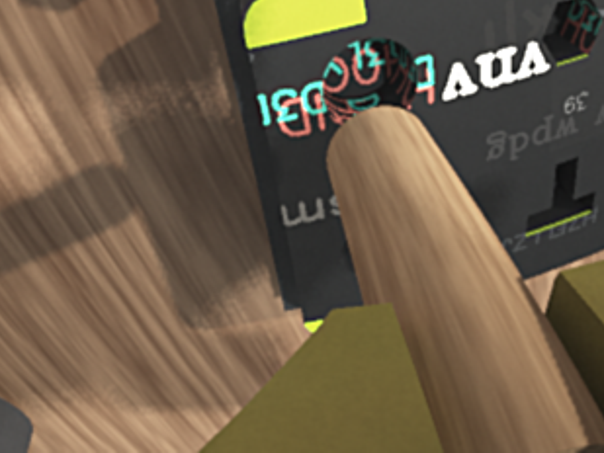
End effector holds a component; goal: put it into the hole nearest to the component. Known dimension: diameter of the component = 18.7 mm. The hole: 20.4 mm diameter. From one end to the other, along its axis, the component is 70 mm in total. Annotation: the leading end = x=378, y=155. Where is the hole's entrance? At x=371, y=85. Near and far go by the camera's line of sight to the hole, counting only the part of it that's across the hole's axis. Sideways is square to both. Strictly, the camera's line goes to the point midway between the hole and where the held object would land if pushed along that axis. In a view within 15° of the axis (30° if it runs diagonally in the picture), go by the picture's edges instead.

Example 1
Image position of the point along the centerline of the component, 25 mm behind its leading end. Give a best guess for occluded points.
x=414, y=234

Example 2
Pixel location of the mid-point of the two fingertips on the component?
x=466, y=336

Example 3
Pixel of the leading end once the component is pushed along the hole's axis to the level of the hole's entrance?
x=357, y=108

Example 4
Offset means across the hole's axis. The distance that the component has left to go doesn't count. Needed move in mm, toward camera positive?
3.2 mm

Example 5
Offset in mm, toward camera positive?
-3.2 mm

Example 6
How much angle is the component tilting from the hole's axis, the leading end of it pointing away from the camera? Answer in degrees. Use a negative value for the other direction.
6

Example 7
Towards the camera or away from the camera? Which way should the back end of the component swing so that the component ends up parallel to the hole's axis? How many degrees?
6° away

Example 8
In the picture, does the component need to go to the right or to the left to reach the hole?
It needs to go to the right.
